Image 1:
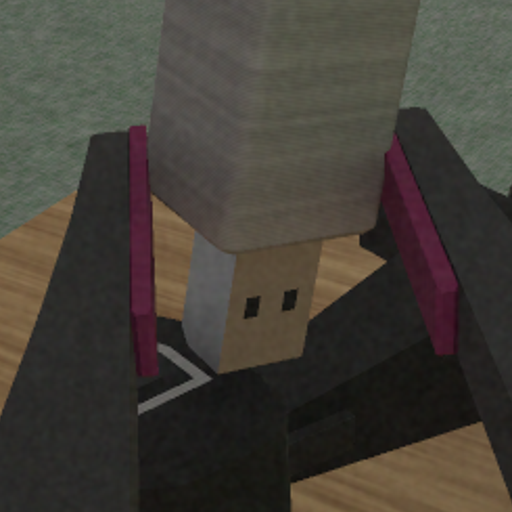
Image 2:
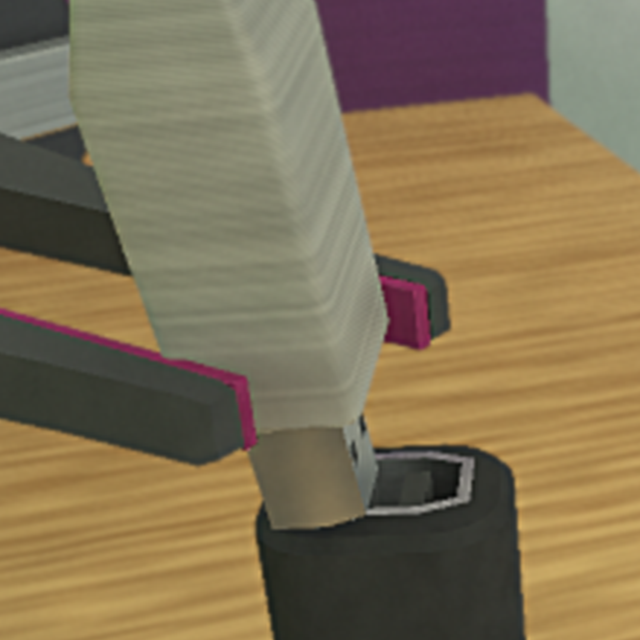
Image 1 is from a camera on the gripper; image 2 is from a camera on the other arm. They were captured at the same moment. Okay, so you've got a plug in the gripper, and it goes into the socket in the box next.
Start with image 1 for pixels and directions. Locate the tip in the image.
(234, 344)

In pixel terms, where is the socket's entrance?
(122, 377)

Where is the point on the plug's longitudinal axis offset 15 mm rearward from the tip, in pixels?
(262, 173)

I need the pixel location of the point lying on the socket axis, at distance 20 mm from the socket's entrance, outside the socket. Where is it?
(99, 158)

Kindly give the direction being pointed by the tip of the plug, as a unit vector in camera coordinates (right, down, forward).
[-0.10, 0.92, 0.38]

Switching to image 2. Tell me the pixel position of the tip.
(328, 495)

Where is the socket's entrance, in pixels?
(413, 481)

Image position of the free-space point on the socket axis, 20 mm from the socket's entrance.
(390, 264)

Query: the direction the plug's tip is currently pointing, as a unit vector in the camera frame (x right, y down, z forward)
[0.10, 0.79, 0.60]

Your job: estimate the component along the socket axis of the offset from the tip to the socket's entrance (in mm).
3

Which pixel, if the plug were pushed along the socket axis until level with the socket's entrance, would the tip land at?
(333, 528)

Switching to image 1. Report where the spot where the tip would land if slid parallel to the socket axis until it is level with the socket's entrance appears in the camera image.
(236, 375)

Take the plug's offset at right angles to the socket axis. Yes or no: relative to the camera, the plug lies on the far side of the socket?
No

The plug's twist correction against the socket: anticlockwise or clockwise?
The twist correction is anticlockwise.

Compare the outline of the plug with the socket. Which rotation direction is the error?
Clockwise

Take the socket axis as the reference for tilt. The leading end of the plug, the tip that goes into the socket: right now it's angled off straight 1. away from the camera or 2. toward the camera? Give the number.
2

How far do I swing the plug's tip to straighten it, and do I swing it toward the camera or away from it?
2°, away from the camera

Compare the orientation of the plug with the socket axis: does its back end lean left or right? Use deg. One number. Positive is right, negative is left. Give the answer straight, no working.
+12

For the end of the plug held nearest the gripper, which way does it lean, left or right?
right

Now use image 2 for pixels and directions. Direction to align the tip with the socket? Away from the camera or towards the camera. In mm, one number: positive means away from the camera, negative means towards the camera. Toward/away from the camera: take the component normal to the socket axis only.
+6
